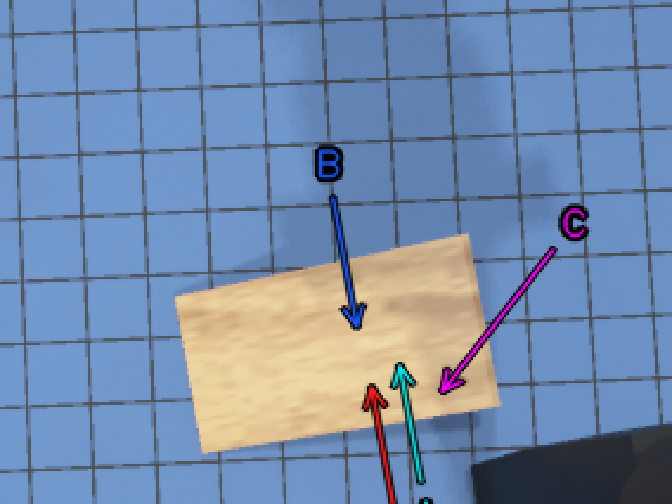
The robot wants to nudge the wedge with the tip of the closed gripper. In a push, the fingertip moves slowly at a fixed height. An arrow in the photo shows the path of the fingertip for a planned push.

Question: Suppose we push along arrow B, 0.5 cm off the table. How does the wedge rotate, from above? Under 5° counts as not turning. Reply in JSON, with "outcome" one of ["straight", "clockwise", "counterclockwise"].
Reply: {"outcome": "straight"}
